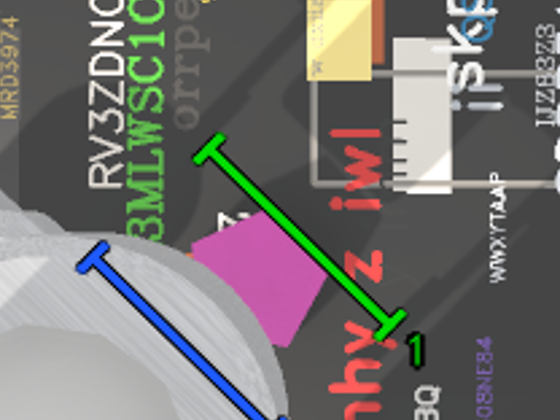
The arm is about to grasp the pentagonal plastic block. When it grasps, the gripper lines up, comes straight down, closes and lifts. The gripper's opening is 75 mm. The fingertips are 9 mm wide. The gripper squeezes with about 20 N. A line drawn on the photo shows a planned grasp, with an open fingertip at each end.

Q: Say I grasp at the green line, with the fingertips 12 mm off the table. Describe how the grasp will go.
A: It's held firmly, and lifts cleanly.
